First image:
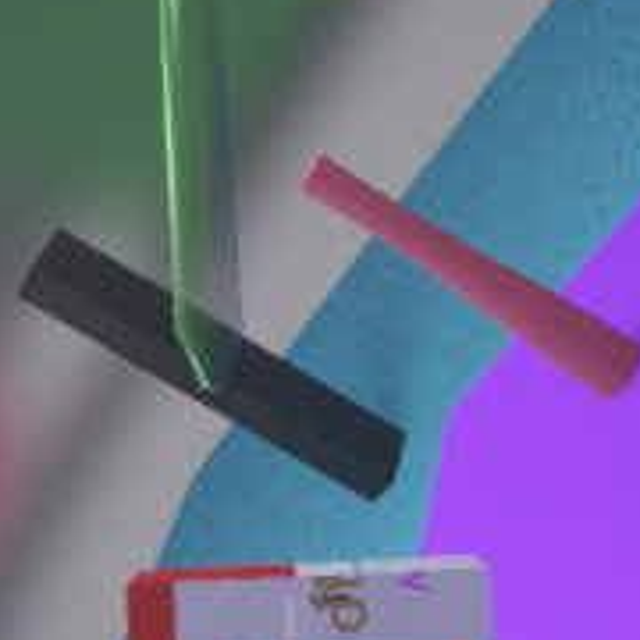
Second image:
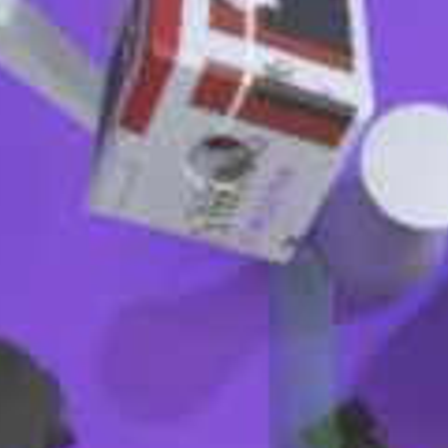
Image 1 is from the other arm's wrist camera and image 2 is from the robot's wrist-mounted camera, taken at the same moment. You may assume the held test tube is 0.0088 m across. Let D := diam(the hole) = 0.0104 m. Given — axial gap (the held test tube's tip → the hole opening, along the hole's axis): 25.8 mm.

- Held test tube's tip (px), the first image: (213, 389)
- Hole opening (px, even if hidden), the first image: (293, 577)
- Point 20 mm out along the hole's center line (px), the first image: (285, 412)
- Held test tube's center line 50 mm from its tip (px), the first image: (193, 47)
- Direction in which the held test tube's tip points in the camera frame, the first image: [0.08, 0.99, -0.15]
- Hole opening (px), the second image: (220, 163)
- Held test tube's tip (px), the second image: (301, 252)
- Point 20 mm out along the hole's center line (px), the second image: (217, 244)
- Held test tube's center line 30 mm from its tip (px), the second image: (303, 400)
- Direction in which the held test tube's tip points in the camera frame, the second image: [-0.01, -0.77, 0.64]
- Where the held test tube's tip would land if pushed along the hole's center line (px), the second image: (298, 145)
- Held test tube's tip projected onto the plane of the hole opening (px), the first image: (222, 588)
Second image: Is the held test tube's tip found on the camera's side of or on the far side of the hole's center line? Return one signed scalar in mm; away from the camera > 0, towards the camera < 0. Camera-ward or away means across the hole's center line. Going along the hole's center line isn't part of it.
-3.9
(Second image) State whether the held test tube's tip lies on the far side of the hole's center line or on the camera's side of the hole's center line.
Camera's side
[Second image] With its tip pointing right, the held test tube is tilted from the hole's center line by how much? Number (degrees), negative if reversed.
+0.9
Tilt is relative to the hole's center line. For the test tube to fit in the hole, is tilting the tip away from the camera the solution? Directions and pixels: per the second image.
No
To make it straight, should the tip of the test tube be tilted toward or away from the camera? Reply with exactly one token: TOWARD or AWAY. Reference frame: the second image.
TOWARD
